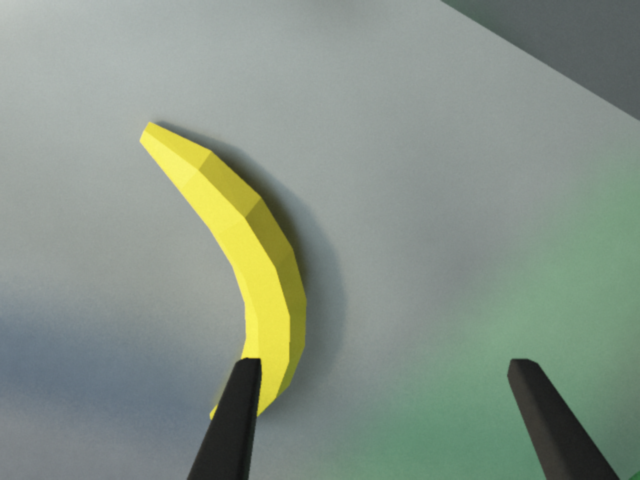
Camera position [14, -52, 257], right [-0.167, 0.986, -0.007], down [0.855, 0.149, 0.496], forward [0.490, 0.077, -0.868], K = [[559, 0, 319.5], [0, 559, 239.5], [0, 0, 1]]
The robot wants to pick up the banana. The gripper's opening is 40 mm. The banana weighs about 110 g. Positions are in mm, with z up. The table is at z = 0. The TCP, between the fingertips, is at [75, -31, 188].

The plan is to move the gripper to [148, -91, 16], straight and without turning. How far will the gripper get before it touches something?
About 184 mm
